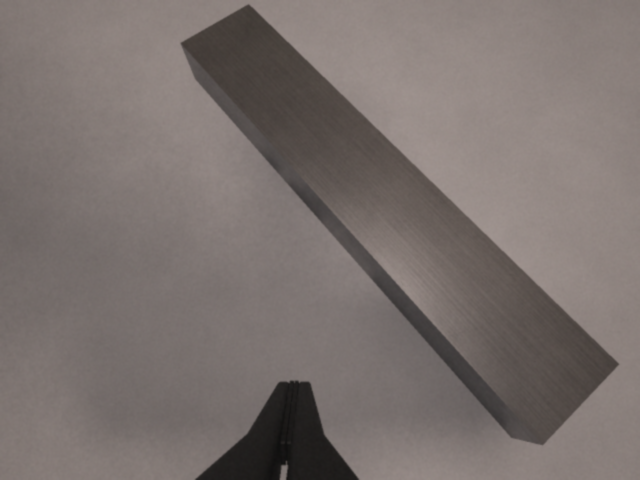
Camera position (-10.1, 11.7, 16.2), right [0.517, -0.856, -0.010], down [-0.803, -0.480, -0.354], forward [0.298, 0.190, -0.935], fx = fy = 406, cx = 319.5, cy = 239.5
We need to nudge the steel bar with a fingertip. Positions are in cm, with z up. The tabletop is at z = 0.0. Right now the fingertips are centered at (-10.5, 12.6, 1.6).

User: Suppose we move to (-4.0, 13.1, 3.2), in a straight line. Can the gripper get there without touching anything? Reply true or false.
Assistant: true

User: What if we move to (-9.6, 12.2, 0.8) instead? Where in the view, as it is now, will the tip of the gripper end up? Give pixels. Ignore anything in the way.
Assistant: (318, 375)

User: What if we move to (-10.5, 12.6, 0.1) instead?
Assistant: (297, 389)

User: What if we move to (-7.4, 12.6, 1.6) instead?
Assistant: (339, 312)

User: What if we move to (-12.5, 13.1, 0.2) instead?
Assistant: (254, 435)

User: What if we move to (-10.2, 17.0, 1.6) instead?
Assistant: (195, 314)
